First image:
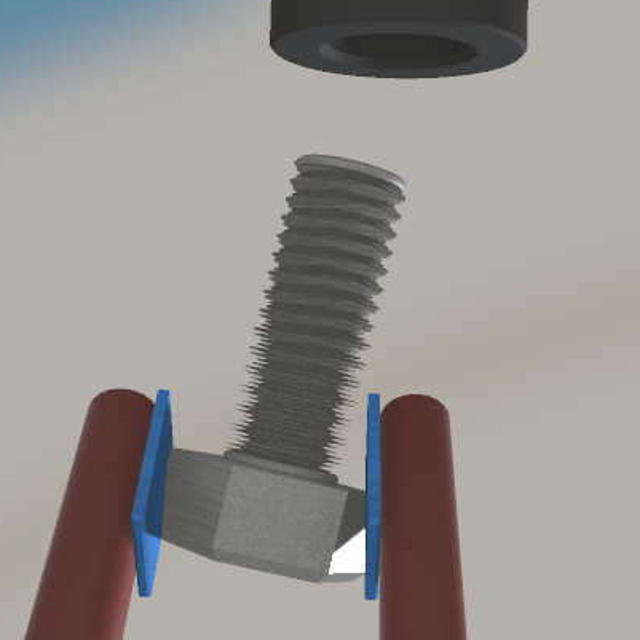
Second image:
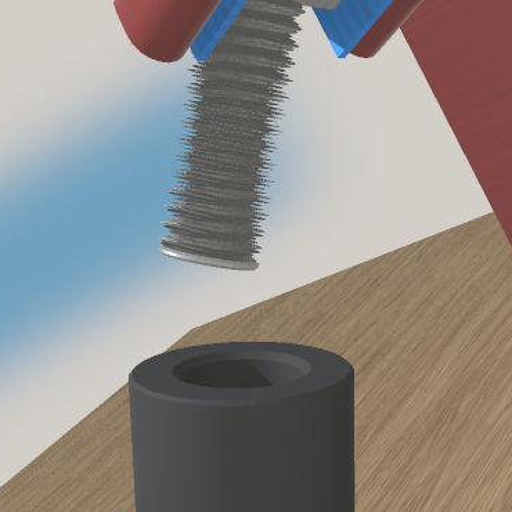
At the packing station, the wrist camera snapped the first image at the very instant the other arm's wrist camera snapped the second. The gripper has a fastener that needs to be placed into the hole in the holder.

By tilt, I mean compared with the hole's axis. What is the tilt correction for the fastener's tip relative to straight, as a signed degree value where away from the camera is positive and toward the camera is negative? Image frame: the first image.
-4°

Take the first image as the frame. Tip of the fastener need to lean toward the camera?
Yes

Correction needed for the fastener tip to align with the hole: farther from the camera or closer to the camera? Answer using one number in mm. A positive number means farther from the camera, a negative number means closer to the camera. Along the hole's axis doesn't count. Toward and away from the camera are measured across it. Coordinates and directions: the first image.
-11.0

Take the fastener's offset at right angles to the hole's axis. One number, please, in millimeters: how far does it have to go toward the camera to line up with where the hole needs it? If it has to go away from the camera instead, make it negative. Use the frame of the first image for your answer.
+11.0 mm

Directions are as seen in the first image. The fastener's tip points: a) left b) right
b

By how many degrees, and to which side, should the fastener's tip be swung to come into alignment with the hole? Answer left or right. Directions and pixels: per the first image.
12 degrees, left

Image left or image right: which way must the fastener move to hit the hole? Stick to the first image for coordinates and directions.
Image right

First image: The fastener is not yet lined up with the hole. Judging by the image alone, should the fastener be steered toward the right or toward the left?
Toward the right
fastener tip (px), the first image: (352, 170)
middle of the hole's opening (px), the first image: (398, 52)
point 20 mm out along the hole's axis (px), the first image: (394, 264)
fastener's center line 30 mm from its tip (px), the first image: (281, 463)
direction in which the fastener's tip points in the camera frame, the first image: [0.23, -0.96, 0.16]
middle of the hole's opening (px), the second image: (241, 368)
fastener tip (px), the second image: (208, 261)
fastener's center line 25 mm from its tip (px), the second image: (246, 40)
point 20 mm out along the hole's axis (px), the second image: (236, 181)
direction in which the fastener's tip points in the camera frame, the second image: [-0.18, 0.97, 0.15]
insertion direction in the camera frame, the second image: [0.01, 0.97, 0.25]
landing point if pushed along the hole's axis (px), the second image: (211, 343)
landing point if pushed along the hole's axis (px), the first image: (354, 76)
